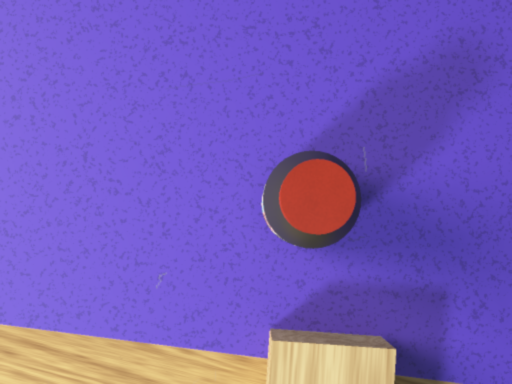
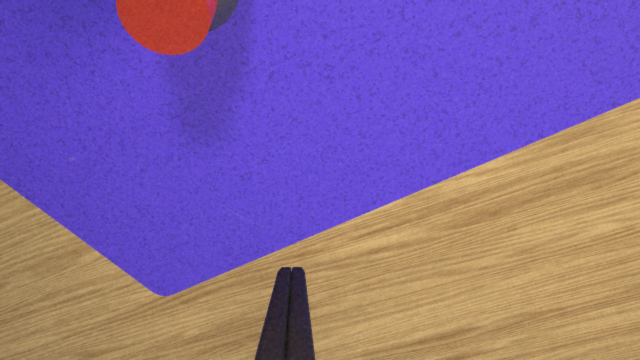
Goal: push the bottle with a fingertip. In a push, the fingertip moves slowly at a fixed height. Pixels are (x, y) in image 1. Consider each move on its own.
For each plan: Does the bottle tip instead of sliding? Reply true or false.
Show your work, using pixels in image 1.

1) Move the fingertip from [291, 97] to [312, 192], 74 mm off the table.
Center of mass: [308, 201]
The push is 74 mm up, and the edge of the base is 20 mm past the center of mass.
Tipping takes table friction over about 0.3, and most tables have more.
Answer: true

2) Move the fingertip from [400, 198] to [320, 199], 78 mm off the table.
Center of mass: [308, 201]
The push is 78 mm up, and the edge of the base is 20 mm past the center of mass.
Tipping takes table friction over about 0.3, and most tables have more.
Answer: true
